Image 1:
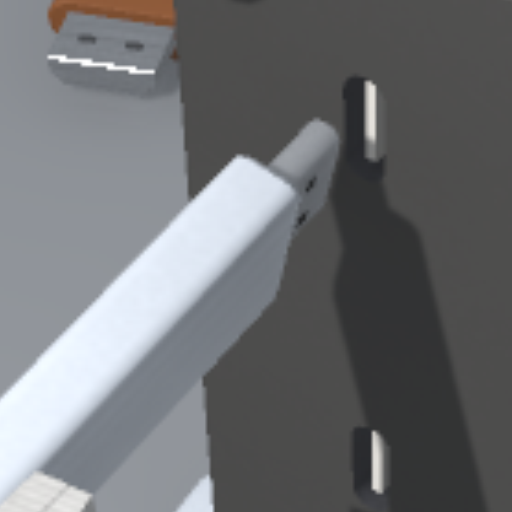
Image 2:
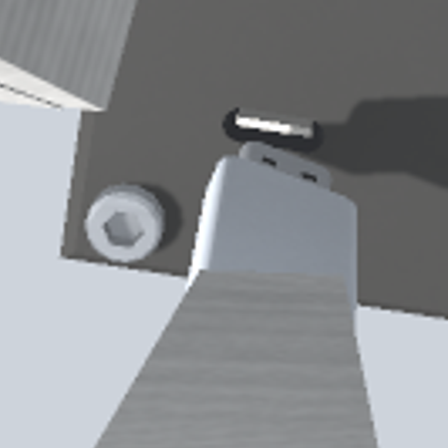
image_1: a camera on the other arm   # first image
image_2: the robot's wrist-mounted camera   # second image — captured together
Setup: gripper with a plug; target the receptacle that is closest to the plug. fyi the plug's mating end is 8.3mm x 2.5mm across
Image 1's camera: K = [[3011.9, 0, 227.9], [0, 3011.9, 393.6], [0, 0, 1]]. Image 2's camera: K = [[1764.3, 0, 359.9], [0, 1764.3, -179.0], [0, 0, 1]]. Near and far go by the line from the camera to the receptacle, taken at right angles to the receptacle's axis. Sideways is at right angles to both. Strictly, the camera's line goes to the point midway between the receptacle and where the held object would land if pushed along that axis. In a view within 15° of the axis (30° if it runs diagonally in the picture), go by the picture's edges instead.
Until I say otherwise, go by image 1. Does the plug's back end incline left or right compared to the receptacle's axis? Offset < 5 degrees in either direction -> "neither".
neither

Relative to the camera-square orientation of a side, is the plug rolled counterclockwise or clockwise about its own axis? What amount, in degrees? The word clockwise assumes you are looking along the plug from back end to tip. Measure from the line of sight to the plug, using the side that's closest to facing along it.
counterclockwise, 18.6 degrees

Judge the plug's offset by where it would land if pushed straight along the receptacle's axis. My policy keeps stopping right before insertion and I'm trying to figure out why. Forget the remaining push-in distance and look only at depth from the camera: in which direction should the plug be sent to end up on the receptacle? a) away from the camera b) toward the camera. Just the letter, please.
b

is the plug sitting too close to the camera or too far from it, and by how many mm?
too far from the camera, 2.2 mm

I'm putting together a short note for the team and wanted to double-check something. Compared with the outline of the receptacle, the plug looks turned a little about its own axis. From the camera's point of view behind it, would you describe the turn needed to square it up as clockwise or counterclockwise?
Counterclockwise

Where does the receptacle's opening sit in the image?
(364, 129)

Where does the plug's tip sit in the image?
(318, 162)

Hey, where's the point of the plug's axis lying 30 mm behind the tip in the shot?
(43, 453)

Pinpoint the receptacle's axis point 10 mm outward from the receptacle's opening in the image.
(279, 220)

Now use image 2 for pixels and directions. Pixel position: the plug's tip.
(285, 165)

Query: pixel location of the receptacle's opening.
(273, 130)

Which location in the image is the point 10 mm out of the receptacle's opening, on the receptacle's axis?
(267, 179)

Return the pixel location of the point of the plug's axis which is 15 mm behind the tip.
(276, 246)

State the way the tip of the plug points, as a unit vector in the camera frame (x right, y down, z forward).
[0.00, -0.24, 0.97]

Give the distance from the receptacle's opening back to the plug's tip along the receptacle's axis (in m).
0.0029 m

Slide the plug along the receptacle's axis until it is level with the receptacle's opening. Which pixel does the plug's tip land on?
(287, 151)

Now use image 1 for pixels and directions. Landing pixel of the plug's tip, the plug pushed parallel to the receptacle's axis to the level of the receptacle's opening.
(342, 136)
